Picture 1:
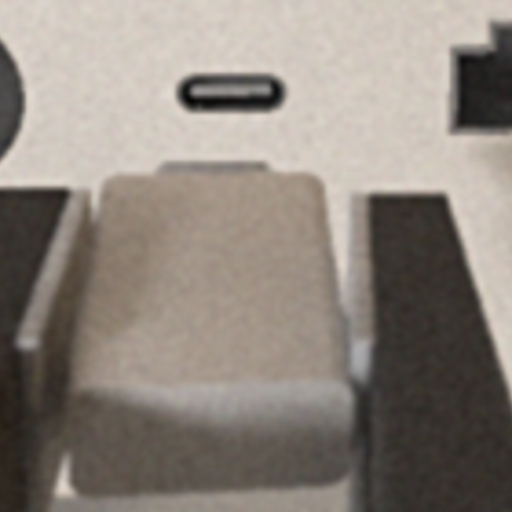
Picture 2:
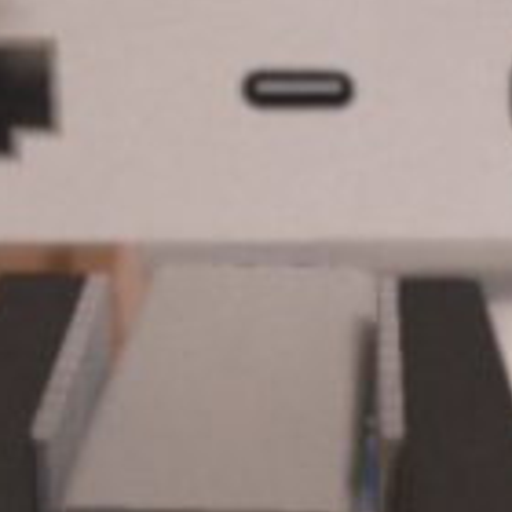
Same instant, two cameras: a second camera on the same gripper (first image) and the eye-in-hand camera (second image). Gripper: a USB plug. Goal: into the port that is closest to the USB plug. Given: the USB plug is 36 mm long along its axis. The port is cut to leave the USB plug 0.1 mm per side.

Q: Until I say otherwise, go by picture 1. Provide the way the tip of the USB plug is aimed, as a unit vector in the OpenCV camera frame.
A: [-0.20, -0.31, 0.93]
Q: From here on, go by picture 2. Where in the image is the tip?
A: (279,264)
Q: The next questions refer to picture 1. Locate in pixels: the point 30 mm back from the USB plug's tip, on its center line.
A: (212,382)
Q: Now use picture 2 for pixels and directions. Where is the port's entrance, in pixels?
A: (298,89)
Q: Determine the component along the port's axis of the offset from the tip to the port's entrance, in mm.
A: 27.9 mm
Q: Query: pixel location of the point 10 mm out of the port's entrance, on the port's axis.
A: (291,128)
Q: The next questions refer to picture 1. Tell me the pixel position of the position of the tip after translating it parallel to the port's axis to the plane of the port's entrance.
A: (228,53)
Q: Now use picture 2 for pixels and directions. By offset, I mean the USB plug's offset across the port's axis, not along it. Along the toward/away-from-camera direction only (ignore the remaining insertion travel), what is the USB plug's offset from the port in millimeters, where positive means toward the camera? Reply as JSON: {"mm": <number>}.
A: {"mm": -3.5}
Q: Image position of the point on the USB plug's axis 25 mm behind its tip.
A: (230,451)
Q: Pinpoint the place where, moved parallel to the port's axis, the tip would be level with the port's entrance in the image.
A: (301,132)
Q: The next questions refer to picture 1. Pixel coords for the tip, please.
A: (214,176)
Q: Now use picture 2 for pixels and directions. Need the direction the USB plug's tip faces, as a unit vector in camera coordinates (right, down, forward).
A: [-0.08, -0.34, 0.94]
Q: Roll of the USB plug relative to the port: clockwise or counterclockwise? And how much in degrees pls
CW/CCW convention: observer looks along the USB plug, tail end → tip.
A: Clockwise, 2°
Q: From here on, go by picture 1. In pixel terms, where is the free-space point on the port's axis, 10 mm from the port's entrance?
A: (227,134)
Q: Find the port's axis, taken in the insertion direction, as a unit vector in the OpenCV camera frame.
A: [-0.16, -0.32, 0.93]
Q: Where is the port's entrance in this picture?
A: (231,93)
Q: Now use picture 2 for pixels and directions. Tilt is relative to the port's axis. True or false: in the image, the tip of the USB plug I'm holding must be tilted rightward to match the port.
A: False
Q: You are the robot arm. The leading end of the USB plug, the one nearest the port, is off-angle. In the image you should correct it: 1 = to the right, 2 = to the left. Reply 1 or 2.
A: 2
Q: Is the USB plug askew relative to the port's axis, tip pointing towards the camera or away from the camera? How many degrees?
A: Towards, 1°
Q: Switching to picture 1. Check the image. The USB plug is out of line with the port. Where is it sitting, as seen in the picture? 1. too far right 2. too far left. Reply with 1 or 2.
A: 2
